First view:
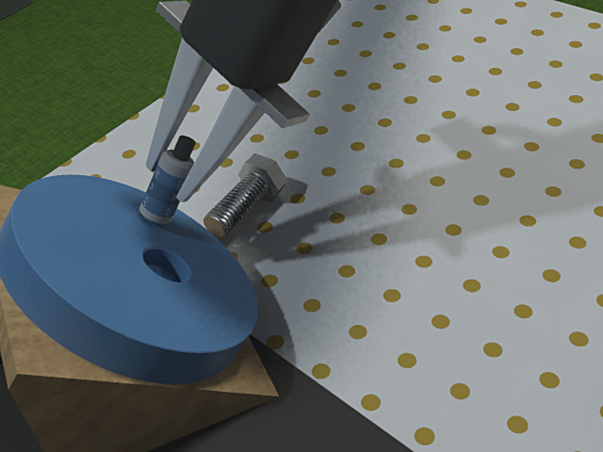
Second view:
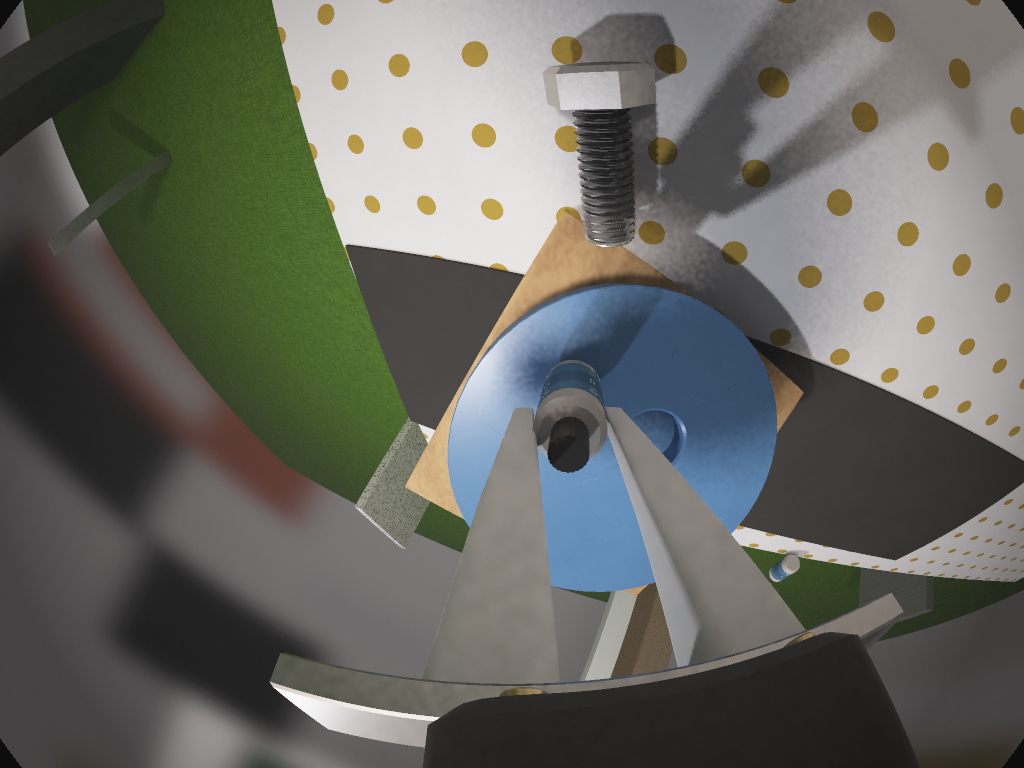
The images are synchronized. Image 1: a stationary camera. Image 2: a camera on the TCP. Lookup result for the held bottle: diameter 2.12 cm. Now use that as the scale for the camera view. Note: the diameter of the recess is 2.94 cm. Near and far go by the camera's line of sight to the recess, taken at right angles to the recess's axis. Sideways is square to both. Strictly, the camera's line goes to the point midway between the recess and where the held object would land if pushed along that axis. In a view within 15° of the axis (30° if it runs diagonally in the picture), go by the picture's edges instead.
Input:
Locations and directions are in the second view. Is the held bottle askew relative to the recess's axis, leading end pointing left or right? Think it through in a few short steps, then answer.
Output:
Leading end at (572, 385)
50 mm back along its center line: (569, 445)
If it were straight, that would be at (589, 439)
The difference has a component of 20.4 px left
At about 3.82 px/mm, that's 20.4 / 3.82 = 5.3 mm
Its rear end leans asin(5.3 / 50) = 6° that way, so its leading end points right
Answer: right
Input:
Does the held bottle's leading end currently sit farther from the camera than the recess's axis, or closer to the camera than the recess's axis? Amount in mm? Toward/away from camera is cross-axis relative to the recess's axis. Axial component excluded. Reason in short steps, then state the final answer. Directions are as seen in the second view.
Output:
The second view: leading end at (572, 385), recess at (651, 444)
The first view: leading end at (154, 216), recess at (167, 263)
Let g be the gap along the axis, d the offset away from the second view's camera, and s the offset to the right in the second view
s ≈ -17.2 mm
In the second view it looks -34.8 mm out along the axis: 0.5 g + 0.86 d + 0.09 s = -34.8
In the first view it looks 21.1 mm out along the axis: 0.87 g - 0.49 d + 0.06 s = 21.1
Solving: g = 2.8 mm, d = -40.3 mm
Answer: 40.3 mm closer
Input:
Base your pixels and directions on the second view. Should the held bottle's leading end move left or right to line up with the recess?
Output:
right
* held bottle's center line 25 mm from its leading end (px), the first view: (169, 182)
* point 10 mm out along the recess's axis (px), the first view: (174, 250)
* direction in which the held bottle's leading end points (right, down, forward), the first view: [-0.42, 0.82, 0.38]
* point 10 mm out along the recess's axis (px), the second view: (658, 454)
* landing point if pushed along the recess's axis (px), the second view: (572, 383)
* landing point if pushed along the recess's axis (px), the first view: (152, 219)
